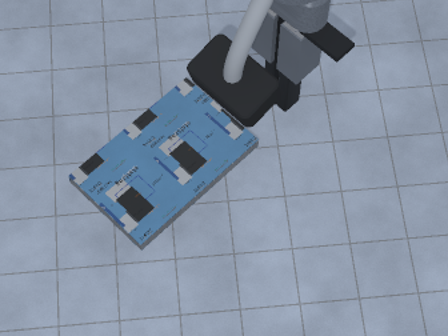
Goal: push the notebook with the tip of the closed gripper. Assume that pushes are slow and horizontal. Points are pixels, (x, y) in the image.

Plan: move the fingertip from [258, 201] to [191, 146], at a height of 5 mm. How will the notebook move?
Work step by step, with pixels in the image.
In the image, it goes mostly left.
The center of mass is at [164, 160].
The push's line passes above the center of mass.
Pushing left, above the center of mass, turns it counterclockwise.
Answer: It slides, and turns counterclockwise by about 25° (seen from above).
